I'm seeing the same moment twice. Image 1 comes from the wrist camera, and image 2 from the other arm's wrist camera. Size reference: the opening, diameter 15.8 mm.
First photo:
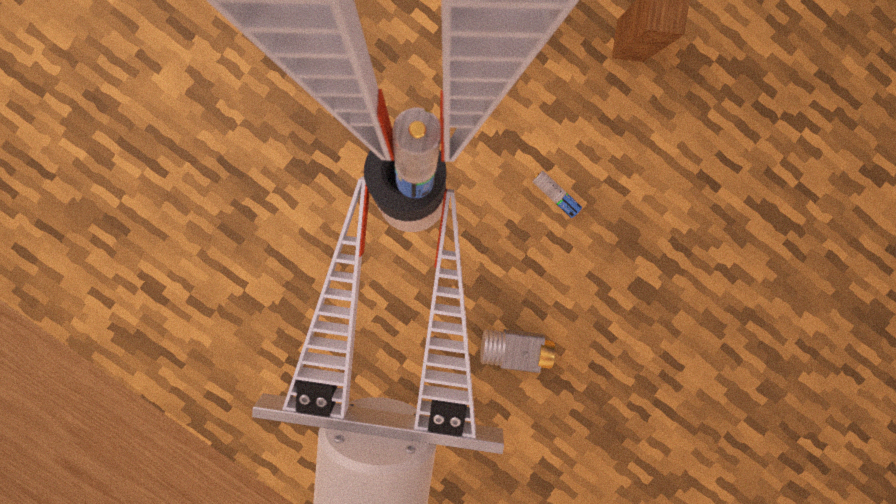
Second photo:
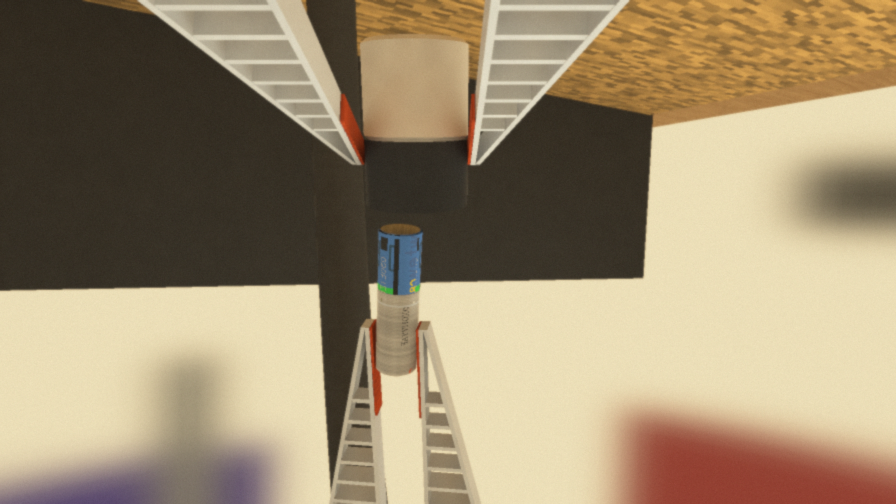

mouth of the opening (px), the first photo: (405, 171)
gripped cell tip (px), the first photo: (415, 180)
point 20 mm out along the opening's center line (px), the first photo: (401, 155)
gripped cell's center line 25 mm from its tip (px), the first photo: (416, 158)
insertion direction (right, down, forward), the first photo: [-0.01, 0.13, 0.99]
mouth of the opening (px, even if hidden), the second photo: (417, 203)
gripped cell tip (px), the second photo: (400, 229)
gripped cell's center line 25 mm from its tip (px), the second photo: (398, 300)
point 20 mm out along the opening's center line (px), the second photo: (418, 262)
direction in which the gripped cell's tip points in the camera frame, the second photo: [0.06, -0.95, -0.30]
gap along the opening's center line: 7.3 mm
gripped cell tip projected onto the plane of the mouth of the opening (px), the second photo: (400, 206)
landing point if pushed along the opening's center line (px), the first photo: (416, 185)
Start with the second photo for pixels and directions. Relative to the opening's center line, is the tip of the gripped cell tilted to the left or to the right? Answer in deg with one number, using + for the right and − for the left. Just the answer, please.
3
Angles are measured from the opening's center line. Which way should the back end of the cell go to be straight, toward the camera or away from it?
Toward the camera, by 2°.
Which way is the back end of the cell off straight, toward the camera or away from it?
Away from the camera, by 2°.
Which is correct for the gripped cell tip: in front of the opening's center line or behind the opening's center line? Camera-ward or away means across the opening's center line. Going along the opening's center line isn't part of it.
in front
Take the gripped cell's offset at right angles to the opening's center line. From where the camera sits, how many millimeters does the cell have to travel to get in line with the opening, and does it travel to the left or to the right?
5.5 mm, to the right
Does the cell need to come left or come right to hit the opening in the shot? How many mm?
Right, 5.5 mm
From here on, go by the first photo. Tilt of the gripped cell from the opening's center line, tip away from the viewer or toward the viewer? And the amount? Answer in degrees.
1 degree toward
